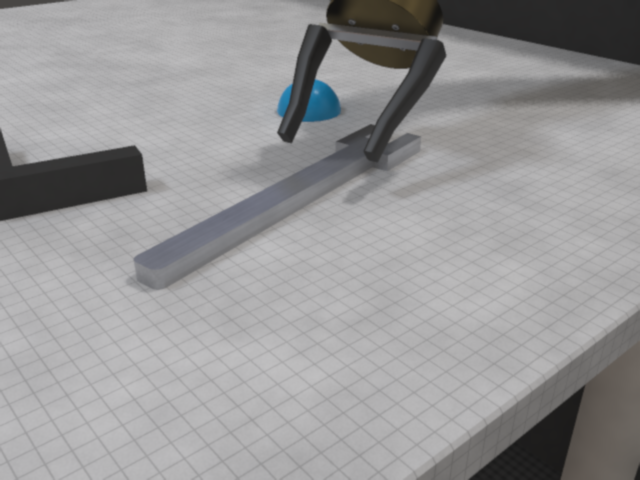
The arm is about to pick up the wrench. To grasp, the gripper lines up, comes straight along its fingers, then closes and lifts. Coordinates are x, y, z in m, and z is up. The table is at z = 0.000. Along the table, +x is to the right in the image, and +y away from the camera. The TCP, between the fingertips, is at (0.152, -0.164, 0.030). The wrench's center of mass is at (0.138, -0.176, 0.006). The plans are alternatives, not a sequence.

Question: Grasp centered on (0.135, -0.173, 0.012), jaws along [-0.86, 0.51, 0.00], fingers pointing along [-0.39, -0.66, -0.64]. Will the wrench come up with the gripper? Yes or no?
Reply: Yes

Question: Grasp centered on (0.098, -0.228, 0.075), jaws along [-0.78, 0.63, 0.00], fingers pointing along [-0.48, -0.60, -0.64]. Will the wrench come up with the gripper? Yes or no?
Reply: No

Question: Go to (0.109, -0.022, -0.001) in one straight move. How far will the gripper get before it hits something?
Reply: About 0.061 m

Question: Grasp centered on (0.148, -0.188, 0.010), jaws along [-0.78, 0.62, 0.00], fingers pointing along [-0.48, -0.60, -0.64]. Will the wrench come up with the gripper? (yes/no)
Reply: yes

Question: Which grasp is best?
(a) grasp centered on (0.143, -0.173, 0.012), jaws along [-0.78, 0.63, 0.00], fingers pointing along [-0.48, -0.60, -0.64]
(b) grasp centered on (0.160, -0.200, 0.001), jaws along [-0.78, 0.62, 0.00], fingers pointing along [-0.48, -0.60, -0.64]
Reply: (a)
